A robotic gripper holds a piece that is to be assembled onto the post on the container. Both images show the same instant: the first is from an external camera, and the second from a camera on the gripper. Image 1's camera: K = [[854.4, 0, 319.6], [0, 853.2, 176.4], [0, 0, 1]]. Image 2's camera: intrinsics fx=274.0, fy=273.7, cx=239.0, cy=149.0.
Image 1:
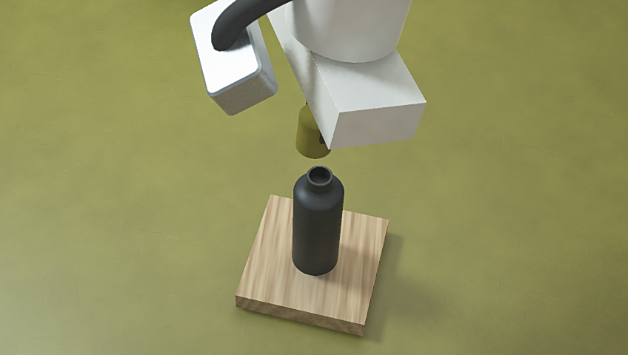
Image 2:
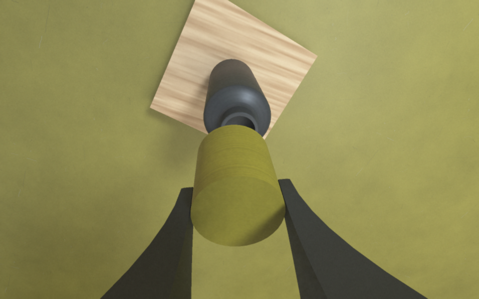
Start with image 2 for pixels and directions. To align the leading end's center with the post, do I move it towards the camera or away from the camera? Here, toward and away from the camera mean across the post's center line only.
Away

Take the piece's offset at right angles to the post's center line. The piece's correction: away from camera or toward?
Away from the camera.

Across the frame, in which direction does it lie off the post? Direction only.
left

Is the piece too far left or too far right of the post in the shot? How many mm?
Left, 4 mm

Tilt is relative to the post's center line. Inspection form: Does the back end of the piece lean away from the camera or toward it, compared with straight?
The back end leans 4° away from the camera.

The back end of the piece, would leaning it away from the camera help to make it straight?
No

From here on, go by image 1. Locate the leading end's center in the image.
[313, 145]

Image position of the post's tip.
[319, 175]

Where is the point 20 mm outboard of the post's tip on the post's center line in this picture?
[320, 156]

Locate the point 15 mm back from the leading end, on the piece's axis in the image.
[316, 129]

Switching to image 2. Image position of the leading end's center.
[233, 156]

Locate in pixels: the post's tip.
[239, 130]

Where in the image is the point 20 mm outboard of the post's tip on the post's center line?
[242, 150]

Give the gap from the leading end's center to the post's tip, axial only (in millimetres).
37 mm

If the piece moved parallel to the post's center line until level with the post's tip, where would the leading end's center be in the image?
[229, 117]

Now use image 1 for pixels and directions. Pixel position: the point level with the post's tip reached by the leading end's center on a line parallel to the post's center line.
[311, 182]
